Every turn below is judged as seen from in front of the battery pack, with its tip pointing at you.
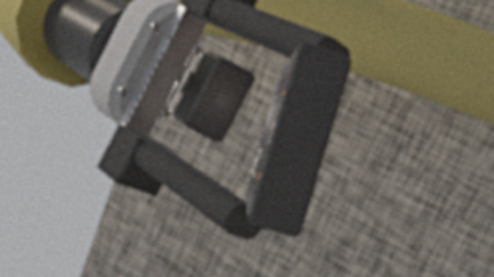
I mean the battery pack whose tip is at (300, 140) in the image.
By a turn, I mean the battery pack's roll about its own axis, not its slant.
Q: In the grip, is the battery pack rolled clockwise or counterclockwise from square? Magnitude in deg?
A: 11° counterclockwise
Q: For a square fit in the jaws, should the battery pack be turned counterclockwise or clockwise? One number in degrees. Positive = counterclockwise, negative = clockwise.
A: -11
